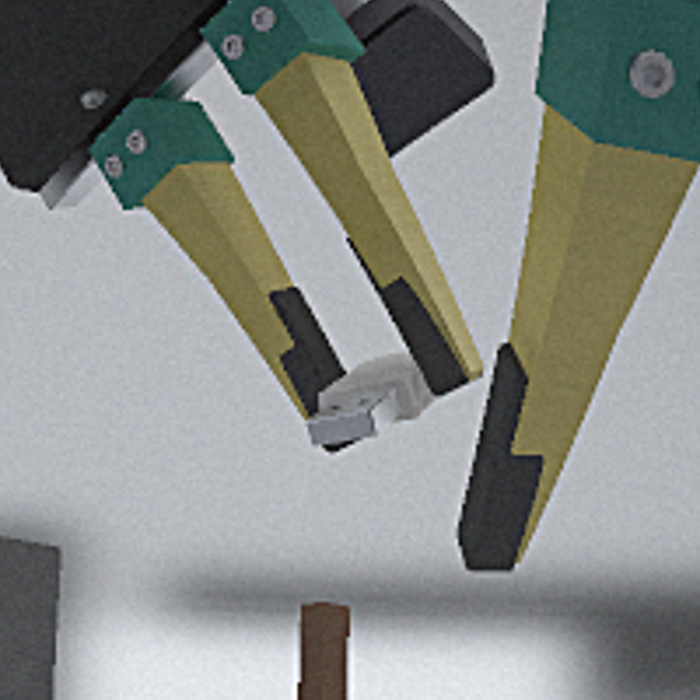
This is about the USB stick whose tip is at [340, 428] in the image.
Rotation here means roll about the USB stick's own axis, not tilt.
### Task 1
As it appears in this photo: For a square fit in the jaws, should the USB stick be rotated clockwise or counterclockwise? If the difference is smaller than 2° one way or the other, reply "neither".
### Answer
counterclockwise
